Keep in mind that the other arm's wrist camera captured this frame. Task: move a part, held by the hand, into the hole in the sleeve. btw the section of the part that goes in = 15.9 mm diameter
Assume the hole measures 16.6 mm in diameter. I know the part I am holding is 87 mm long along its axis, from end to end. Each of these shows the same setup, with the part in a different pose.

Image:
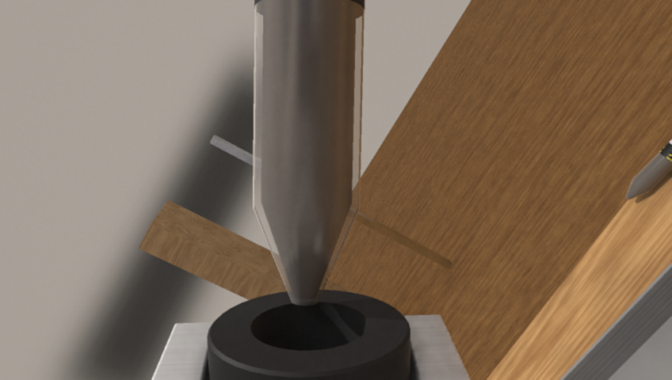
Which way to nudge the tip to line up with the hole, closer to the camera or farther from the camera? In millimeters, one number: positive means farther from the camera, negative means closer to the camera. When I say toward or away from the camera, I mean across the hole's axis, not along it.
-5.4
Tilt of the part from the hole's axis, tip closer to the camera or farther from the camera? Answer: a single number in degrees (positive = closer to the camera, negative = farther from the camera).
6
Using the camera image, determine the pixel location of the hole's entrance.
(309, 323)
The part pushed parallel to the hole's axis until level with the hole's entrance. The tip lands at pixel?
(305, 309)
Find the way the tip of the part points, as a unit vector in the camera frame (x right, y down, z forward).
[-0.02, 1.00, 0.06]

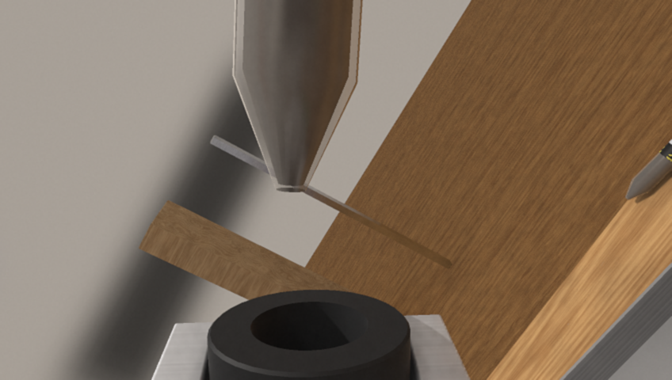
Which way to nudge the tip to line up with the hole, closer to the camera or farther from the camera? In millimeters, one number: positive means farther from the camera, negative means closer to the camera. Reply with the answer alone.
1.4
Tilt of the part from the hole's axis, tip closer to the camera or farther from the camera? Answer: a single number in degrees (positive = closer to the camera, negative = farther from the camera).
1
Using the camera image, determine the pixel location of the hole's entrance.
(309, 323)
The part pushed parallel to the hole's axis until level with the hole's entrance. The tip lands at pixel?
(294, 328)
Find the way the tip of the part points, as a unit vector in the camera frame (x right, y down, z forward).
[-0.06, 0.99, 0.15]

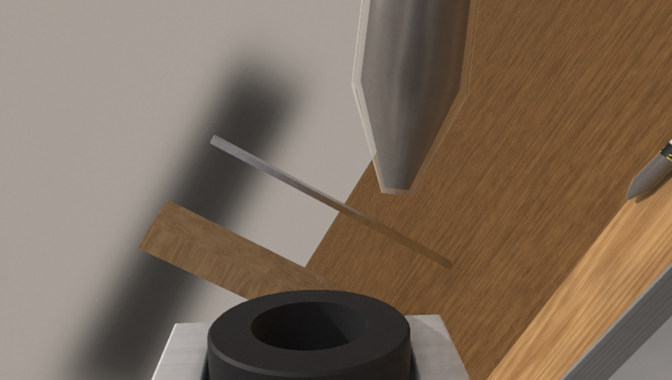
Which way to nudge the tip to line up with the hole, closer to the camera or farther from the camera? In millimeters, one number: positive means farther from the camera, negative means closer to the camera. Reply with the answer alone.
-1.4
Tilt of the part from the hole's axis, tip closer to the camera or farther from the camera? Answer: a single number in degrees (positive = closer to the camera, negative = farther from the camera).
9
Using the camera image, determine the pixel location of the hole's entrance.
(309, 323)
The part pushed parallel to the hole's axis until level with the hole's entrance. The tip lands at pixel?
(395, 319)
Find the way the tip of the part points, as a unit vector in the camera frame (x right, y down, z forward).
[-0.12, 0.99, 0.01]

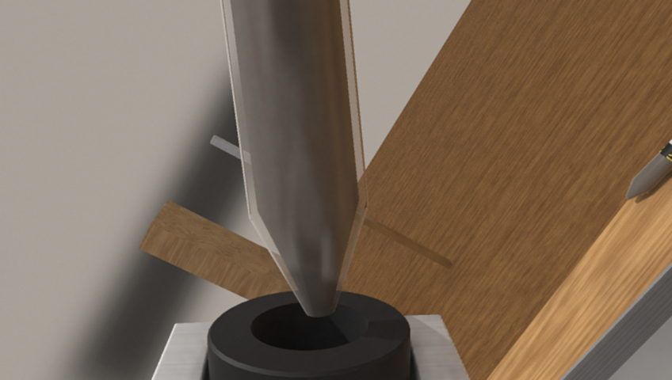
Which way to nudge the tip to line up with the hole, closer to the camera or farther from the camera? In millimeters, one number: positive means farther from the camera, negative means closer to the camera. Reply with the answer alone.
1.7
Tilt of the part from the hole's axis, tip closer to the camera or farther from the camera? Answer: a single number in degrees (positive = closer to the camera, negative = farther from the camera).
0
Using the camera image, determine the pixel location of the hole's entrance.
(309, 323)
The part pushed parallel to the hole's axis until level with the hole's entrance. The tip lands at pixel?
(320, 328)
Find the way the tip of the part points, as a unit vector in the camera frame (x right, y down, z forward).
[0.10, 0.98, 0.16]

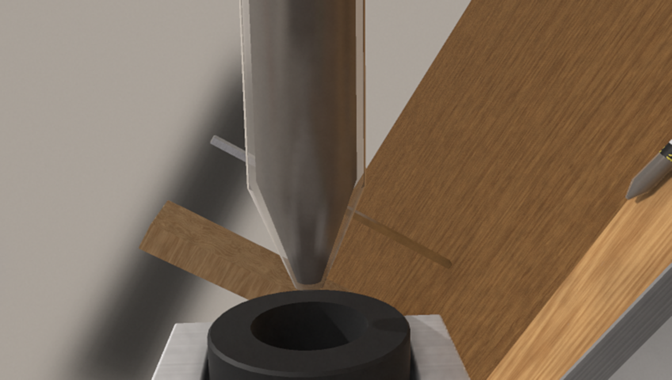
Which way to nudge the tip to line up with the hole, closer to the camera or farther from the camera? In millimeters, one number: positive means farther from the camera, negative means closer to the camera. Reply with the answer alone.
0.0
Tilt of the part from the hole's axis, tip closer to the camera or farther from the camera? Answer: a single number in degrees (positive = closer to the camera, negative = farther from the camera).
0
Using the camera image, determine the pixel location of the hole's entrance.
(309, 323)
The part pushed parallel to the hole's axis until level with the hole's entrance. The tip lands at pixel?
(310, 323)
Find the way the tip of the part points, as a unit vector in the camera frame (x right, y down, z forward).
[0.01, 0.98, 0.17]

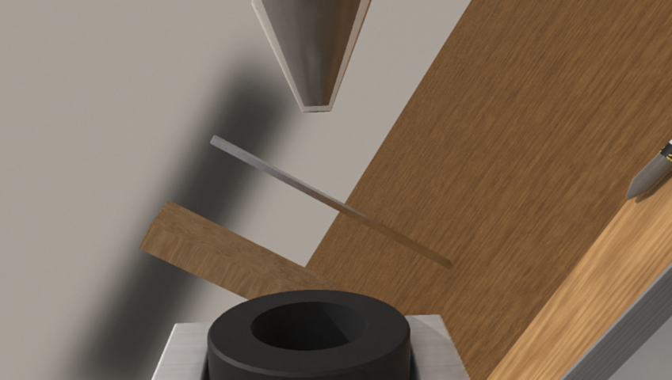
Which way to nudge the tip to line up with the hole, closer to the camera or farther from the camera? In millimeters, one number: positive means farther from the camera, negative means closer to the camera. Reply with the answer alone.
-3.2
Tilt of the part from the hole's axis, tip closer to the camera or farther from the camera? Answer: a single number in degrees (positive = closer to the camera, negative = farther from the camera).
-1
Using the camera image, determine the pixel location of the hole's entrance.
(309, 323)
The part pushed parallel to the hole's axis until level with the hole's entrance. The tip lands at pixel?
(320, 314)
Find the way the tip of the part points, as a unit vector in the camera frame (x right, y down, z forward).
[0.04, 0.98, 0.19]
